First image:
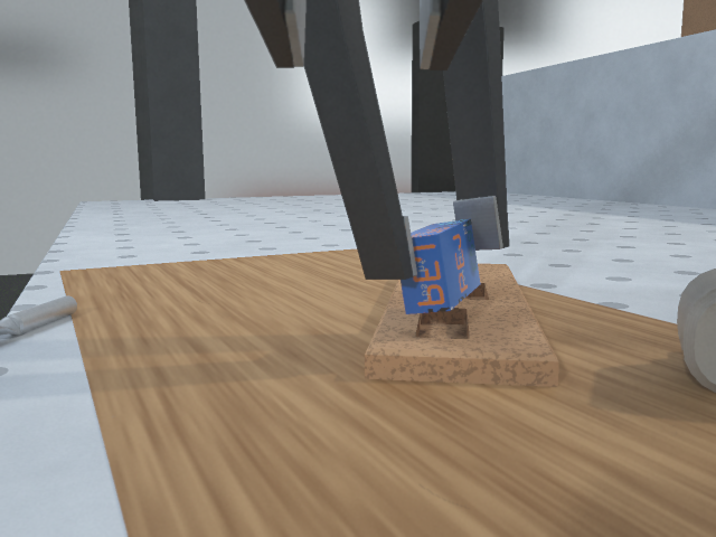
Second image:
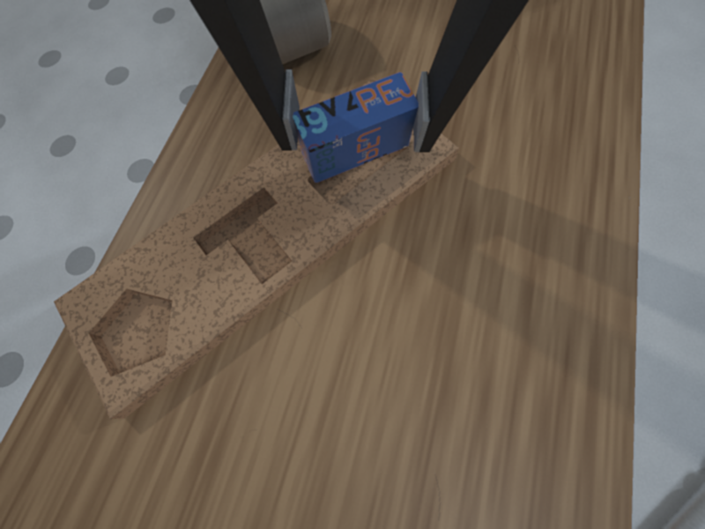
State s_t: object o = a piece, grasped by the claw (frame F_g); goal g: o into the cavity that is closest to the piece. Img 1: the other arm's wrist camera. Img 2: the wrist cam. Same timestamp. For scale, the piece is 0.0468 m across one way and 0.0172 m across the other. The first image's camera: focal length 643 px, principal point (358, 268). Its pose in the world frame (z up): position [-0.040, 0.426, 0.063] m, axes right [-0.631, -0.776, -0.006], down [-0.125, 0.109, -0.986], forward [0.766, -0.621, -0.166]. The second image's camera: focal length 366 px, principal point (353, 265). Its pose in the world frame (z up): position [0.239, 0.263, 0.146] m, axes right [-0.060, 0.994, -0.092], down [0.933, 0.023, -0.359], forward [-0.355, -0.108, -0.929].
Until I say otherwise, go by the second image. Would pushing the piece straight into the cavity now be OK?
No. Swing the piece's upper end 5° left and 8° away from the camera, pivoting on its lower end. Turn it 16° counterclockwise, as seen from its upper end. Then push it straight in.
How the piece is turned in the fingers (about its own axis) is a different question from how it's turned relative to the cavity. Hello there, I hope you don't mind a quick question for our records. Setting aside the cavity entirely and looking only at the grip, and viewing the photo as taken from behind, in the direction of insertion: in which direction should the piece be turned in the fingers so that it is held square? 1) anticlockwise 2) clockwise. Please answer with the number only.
2
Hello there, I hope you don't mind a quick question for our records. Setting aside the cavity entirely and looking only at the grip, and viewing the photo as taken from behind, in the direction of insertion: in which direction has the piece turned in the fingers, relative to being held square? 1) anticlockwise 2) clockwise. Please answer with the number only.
1
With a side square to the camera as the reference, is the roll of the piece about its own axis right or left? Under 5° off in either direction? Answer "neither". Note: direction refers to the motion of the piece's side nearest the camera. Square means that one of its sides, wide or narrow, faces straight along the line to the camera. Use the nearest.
Right
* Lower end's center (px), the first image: (445, 298)
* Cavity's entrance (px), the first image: (443, 321)
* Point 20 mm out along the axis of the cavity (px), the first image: (443, 271)
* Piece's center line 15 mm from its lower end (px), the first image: (439, 260)
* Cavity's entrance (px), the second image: (358, 162)
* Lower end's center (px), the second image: (355, 148)
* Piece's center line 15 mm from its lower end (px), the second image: (355, 129)
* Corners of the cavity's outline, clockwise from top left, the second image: (305, 179), (383, 122), (410, 145), (330, 205)
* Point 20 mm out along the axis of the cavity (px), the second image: (354, 133)
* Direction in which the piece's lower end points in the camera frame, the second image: [0.00, 0.23, 0.97]
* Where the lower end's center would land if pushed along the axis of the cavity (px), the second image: (357, 161)
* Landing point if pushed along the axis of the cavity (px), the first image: (445, 321)
